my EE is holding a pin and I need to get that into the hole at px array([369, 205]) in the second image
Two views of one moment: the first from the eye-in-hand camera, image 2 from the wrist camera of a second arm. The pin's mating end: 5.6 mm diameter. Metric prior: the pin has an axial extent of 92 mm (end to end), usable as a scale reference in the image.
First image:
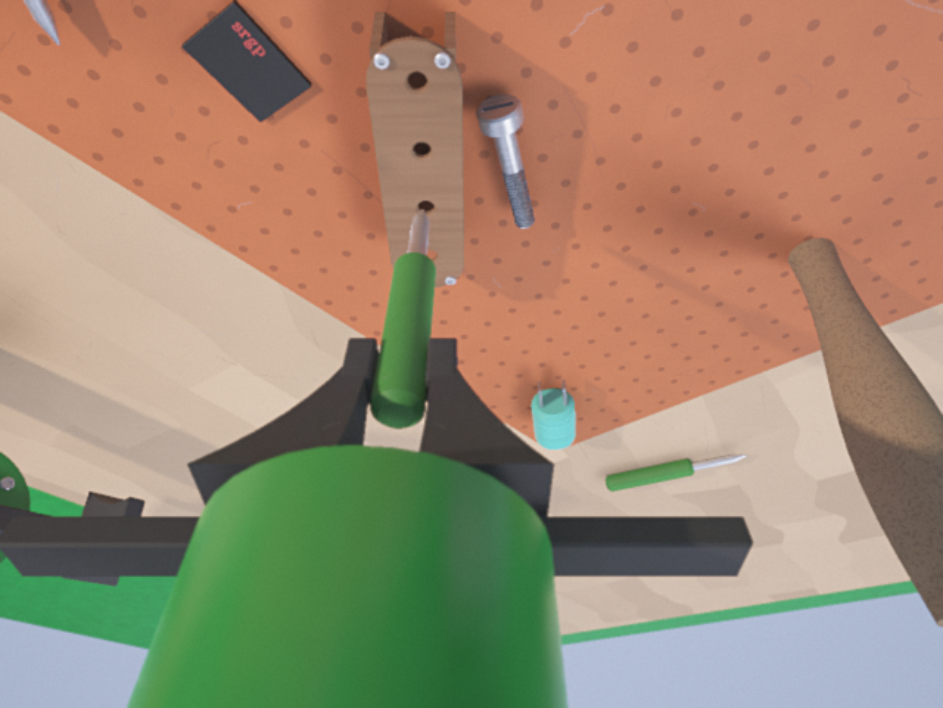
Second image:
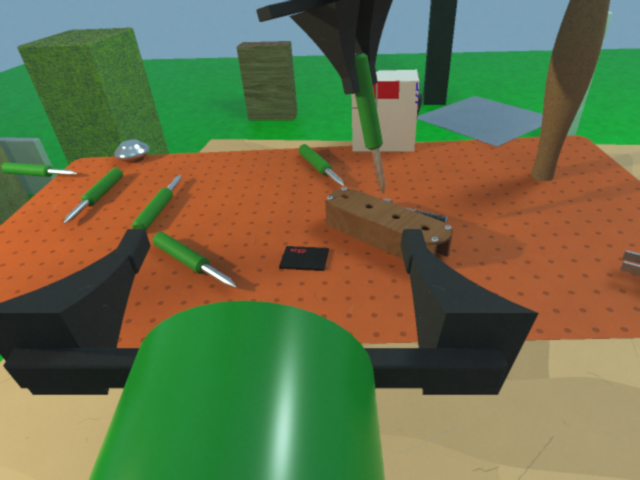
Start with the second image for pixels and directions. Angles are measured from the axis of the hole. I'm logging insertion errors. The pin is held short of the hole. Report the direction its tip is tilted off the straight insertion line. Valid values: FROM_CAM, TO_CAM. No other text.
TO_CAM
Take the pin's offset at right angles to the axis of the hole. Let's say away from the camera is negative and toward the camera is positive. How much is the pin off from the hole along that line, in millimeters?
+7 mm
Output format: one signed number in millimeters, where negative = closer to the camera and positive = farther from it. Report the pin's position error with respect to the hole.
-7
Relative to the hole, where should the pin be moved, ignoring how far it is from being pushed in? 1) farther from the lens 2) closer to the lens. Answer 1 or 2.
1
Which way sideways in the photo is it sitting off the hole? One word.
right
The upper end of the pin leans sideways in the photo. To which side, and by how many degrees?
Left, 11°
